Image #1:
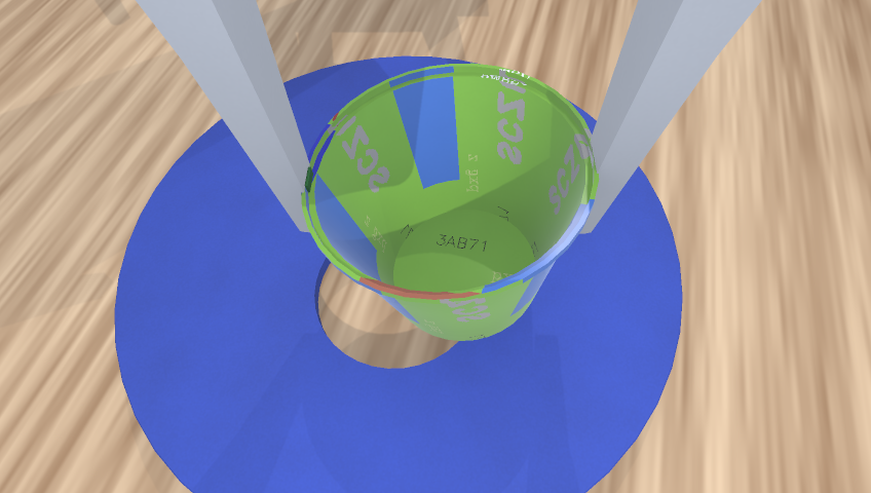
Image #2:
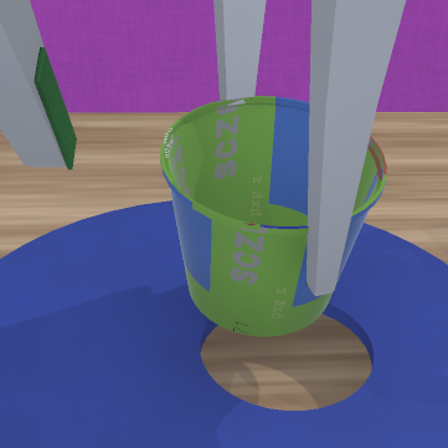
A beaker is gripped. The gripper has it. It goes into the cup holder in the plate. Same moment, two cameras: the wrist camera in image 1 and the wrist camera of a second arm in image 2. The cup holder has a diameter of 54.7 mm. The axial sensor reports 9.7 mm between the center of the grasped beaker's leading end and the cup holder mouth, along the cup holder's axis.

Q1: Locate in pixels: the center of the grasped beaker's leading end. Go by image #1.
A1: x=463, y=269

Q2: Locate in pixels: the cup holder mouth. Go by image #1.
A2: x=397, y=286

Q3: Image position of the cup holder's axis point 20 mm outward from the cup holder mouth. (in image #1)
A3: x=391, y=257

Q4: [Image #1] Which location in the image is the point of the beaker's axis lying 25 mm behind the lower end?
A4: x=455, y=226

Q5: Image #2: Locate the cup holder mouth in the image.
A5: x=286, y=347

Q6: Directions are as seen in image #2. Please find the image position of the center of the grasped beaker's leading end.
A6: x=259, y=283

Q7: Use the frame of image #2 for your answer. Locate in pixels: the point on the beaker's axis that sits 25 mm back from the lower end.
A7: x=266, y=225

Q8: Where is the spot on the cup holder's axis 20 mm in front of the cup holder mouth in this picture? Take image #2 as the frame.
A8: x=291, y=296

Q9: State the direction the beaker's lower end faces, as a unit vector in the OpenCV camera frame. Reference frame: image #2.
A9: [-0.08, 0.79, 0.61]

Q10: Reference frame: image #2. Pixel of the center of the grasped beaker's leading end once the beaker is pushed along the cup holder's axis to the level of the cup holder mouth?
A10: x=257, y=307

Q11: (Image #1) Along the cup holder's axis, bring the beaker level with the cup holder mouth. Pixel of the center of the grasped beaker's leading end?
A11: x=462, y=283

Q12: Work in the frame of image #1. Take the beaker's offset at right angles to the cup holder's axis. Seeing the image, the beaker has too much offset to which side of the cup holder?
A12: The right

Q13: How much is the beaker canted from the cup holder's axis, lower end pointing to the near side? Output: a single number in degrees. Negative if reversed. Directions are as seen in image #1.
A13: 1.0

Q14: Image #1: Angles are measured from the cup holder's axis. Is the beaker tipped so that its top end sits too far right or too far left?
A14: left

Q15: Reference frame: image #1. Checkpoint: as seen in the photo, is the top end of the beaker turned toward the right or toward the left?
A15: left
